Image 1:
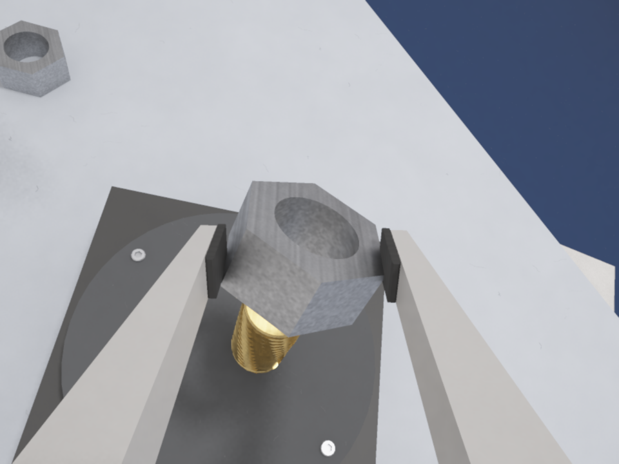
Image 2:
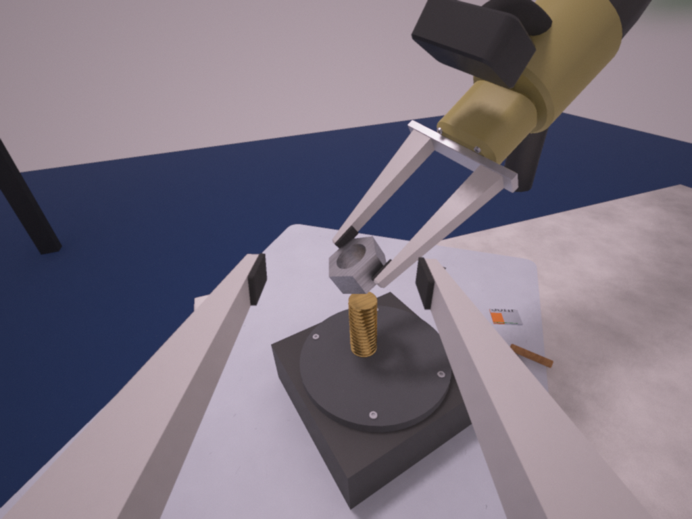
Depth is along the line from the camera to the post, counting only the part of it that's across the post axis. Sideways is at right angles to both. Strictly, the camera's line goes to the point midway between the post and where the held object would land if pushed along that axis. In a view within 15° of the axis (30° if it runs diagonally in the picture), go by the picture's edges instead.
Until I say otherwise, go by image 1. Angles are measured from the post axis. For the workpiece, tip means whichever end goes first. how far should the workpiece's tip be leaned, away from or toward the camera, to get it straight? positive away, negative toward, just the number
+28°
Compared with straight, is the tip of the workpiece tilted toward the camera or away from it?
The tip is tilted 28° toward the camera.
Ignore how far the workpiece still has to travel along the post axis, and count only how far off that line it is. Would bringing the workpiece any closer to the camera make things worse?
Yes
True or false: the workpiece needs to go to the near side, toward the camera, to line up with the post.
False
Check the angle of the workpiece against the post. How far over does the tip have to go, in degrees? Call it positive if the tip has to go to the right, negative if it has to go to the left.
+3°
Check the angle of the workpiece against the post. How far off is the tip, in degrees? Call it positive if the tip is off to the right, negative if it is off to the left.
-3°
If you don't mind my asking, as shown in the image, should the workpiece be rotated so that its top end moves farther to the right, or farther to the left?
Its top end should move 3° farther to the left.
